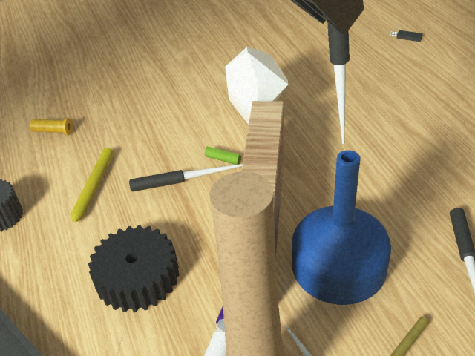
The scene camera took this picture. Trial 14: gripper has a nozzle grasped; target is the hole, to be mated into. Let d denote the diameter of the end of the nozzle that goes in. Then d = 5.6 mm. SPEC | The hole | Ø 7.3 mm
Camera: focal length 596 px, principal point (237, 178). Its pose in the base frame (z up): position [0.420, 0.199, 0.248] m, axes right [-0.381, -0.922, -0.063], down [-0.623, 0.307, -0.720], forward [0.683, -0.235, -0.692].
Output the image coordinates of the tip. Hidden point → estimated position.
(343, 143)

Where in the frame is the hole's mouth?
(348, 157)

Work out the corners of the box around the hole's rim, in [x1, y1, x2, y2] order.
[341, 152, 356, 162]

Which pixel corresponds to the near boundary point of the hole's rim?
(348, 162)

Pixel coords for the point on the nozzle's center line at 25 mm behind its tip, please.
(341, 99)

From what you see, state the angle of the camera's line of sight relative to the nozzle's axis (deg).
56

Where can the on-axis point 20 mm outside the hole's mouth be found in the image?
(351, 125)

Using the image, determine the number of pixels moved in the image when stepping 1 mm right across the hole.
2.1

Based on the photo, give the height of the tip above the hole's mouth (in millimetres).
4.1

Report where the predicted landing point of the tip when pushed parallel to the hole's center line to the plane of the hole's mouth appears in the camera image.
(343, 149)

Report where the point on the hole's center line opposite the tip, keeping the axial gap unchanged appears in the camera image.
(349, 150)

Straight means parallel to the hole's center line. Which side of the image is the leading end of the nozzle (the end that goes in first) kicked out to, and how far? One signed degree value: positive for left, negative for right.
-6°

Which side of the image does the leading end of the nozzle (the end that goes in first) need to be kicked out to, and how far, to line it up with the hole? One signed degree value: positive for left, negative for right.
6°

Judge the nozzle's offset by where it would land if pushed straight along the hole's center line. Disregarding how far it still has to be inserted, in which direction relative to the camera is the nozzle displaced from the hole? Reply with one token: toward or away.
away

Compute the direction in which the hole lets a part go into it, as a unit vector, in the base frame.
[0.00, 0.00, -1.00]

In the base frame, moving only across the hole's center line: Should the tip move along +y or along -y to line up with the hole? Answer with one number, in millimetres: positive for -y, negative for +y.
-0.4

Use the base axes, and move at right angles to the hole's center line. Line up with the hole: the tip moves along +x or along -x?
-x

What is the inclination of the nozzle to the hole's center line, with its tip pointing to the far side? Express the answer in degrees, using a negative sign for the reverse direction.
-6

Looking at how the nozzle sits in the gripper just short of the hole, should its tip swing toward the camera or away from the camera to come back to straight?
Its tip should swing 6° away from the camera.

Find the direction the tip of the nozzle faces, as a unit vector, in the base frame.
[-0.14, -0.03, -0.99]
